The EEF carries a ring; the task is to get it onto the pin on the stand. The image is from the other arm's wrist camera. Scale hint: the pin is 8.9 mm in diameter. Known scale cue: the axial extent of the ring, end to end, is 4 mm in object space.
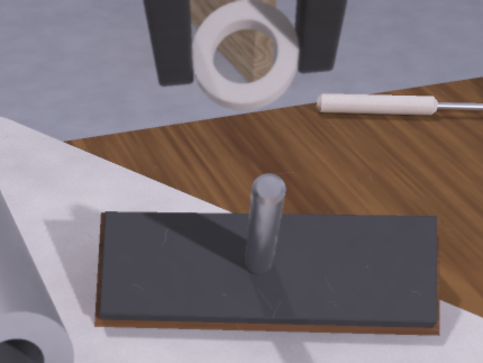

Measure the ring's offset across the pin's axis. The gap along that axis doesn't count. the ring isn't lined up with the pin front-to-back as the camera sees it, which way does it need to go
back, away from the camera
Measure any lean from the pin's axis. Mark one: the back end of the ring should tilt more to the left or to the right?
right
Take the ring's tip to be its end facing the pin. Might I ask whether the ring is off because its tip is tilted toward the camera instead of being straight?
No
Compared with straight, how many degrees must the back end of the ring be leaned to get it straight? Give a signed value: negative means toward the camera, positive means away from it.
+6°
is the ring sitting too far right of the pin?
no
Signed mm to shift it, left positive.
-7.9 mm
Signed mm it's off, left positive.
7.9 mm
